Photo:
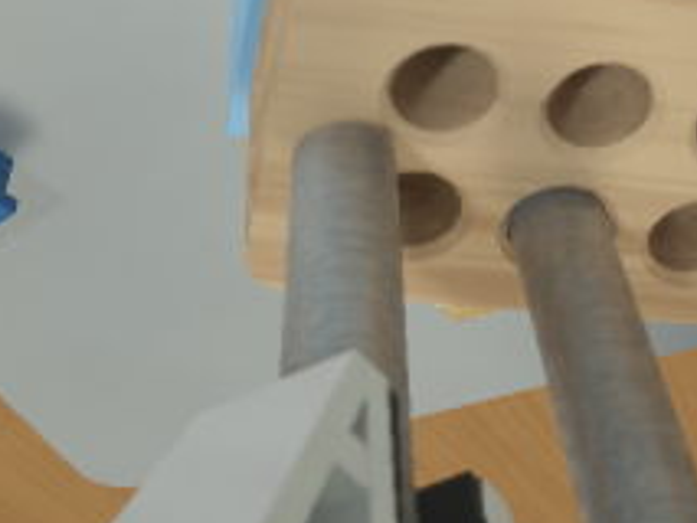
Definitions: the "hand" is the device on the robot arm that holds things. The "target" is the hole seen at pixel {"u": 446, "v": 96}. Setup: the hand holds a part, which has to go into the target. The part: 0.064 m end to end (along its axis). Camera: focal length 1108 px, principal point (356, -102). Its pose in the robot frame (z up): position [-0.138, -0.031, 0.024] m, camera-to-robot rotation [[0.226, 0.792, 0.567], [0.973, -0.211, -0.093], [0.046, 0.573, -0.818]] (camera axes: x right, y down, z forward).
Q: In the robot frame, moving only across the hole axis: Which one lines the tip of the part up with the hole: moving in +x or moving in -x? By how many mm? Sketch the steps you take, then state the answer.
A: Move right ≈ 13.0 mm, along [0.11, 0.99, -0.03]
Move away from the camera ≈ -6.0 mm, along [0.99, -0.10, 0.10]
x: 13.0 × 0.11 + -6.0 × 0.99 = -4.5 mm
So: 4.5 mm -x

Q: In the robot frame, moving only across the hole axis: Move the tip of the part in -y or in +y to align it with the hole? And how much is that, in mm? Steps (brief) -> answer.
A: Move right ≈ 13.0 mm, along [0.11, 0.99, -0.03]
Move away from the camera ≈ -6.0 mm, along [0.99, -0.10, 0.10]
y: 13.0 × 0.99 + -6.0 × -0.1 = 13.5 mm
So: 13.5 mm +y

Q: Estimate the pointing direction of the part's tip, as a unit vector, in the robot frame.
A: [0.08, 0.02, -1.00]

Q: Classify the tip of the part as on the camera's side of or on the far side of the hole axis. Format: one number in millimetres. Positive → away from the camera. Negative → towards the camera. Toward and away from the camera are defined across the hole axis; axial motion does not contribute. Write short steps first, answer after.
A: Tip at (344, 161), hole at (446, 96)
Gap along the axis ≈ 1.8 mm
Pushed straight in, it lands at (343, 150)
Its miss has a component of 39.0 px away from the camera
Scale that way ≈ 6.54 px/mm
Offset = 39.0 / 6.54 = 6.0 mm
So: +6.0

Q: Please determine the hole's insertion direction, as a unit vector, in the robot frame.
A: [0.10, -0.05, -0.99]
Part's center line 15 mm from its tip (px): (344, 262)
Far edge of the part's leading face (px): (351, 198)
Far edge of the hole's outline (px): (451, 138)
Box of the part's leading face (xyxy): [291, 121, 396, 198]
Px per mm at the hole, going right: 8.6
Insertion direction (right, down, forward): [-0.07, -0.48, 0.87]
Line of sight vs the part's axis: 44°
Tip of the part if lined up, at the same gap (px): (448, 106)
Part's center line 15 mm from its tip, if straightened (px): (352, 258)
